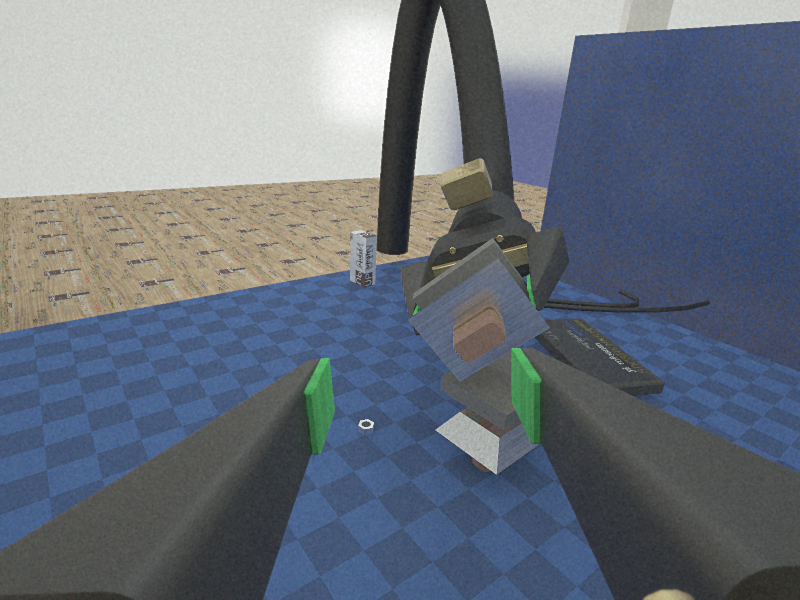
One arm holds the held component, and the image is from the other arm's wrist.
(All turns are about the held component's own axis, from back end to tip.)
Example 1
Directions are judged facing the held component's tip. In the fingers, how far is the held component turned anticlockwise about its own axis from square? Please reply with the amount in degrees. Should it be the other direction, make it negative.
20.0
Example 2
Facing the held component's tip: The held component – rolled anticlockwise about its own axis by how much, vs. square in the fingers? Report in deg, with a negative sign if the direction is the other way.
20.0
